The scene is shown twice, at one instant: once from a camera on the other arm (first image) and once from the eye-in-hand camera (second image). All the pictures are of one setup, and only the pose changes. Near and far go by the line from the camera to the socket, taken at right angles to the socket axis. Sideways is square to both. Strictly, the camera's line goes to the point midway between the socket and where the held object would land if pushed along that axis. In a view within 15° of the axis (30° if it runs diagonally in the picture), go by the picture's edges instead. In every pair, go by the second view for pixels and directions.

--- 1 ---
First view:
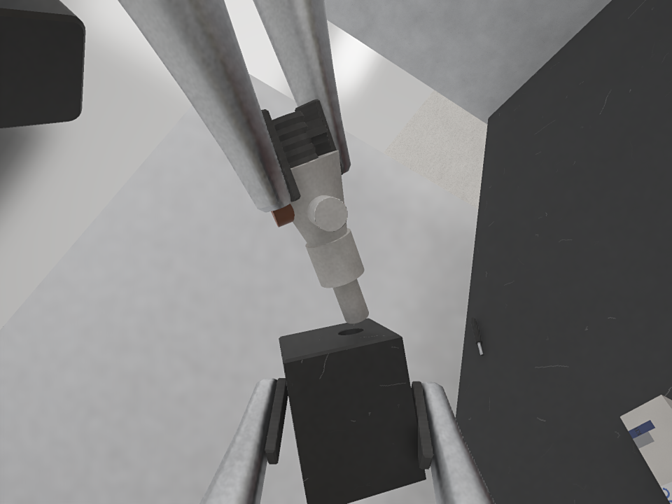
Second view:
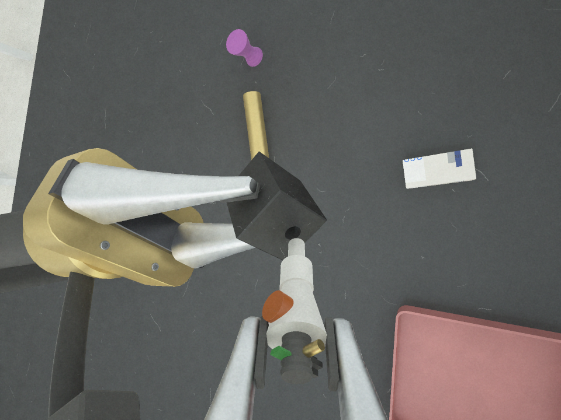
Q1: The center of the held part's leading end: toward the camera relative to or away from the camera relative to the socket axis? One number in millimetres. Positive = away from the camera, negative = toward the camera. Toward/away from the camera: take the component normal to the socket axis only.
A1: 2.6
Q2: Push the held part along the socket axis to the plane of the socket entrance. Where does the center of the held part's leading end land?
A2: x=293, y=238
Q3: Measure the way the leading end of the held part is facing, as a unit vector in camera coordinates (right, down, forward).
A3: [0.04, -0.59, 0.80]

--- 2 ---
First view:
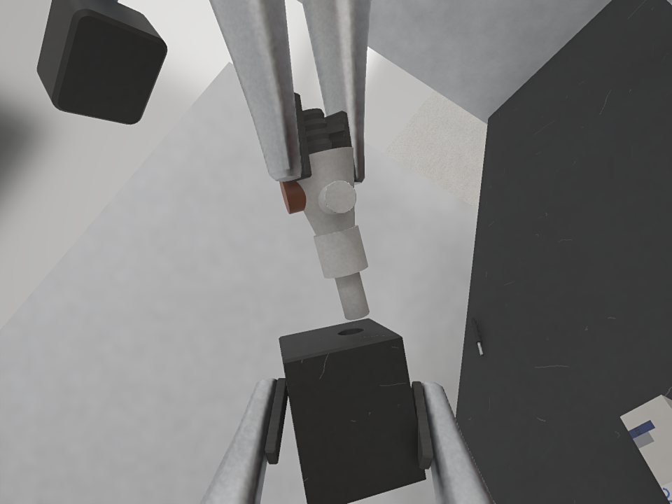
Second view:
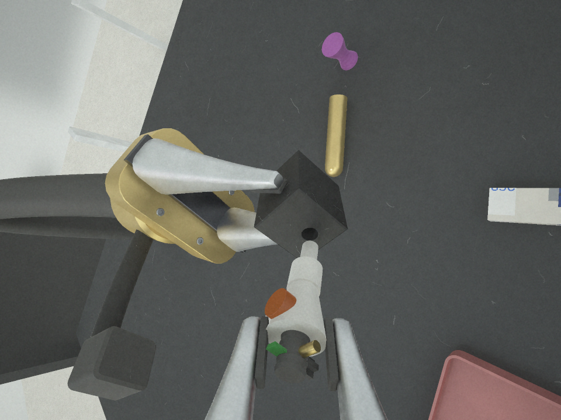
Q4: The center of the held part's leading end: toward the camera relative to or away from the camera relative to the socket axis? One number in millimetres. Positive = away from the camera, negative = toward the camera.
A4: 2.9
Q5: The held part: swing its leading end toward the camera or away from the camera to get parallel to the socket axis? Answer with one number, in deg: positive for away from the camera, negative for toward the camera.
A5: -1
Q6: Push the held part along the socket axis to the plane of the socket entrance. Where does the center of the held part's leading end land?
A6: x=310, y=239
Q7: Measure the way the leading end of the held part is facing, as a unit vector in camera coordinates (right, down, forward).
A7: [0.19, -0.56, 0.81]

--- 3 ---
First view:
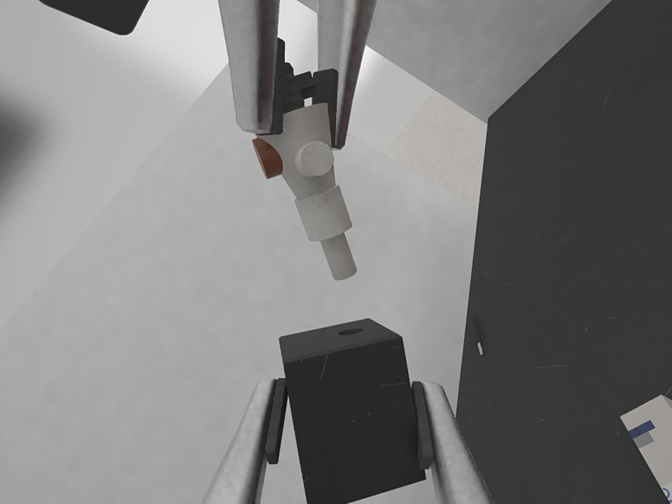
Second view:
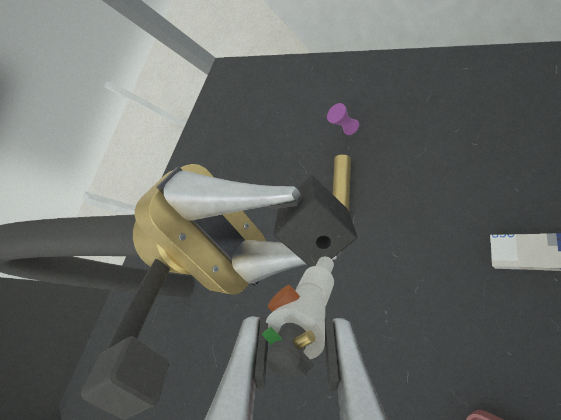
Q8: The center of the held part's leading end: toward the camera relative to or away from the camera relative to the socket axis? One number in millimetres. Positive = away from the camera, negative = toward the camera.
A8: 1.3
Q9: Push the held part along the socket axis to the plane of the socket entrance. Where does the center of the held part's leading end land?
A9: x=323, y=245
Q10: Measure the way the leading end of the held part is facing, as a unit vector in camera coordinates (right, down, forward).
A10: [0.36, -0.36, 0.86]

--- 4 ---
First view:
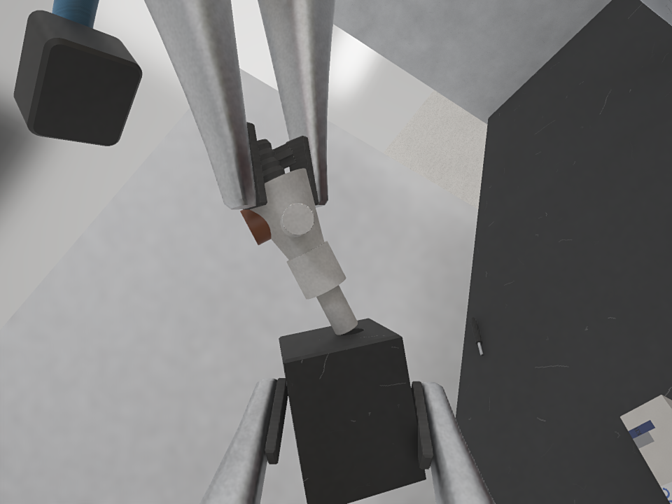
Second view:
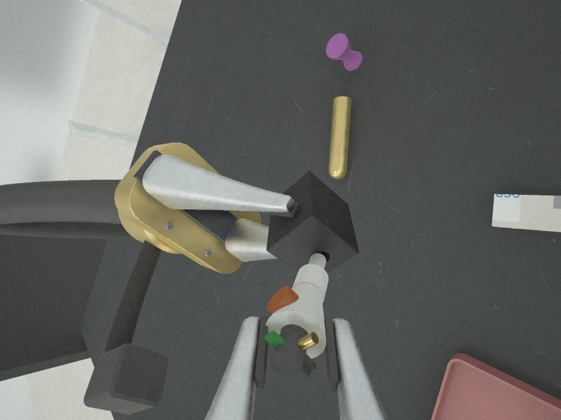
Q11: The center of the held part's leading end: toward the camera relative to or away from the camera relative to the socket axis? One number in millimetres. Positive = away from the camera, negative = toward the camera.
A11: -0.2
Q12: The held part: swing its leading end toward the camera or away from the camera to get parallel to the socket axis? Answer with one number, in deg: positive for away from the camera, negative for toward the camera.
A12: -14
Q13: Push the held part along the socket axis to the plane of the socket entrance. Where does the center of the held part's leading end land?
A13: x=318, y=257
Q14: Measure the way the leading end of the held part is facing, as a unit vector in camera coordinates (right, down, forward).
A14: [0.28, -0.40, 0.87]

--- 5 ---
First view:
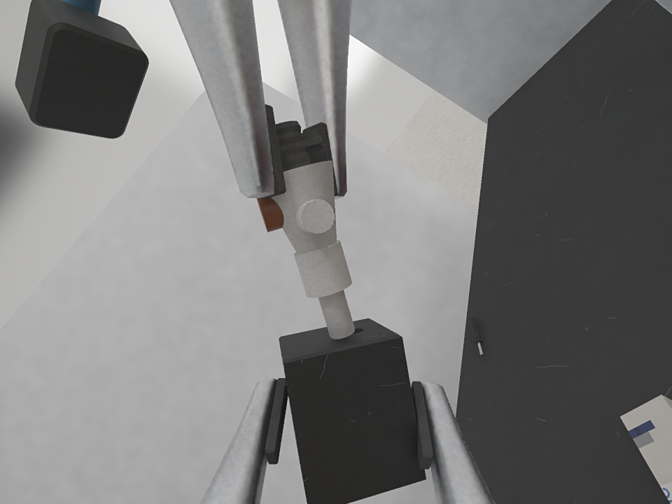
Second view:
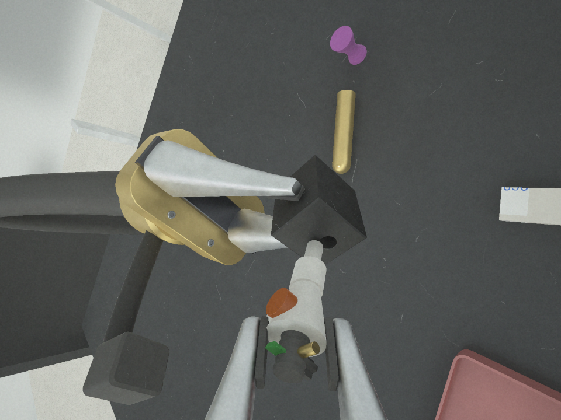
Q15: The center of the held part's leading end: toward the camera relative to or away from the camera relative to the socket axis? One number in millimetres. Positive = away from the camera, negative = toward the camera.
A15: 0.4
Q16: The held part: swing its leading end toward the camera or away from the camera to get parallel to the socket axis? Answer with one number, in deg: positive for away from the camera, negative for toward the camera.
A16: -2
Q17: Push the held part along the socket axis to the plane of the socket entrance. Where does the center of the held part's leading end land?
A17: x=315, y=244
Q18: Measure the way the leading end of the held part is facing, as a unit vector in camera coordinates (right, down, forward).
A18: [0.23, -0.57, 0.79]
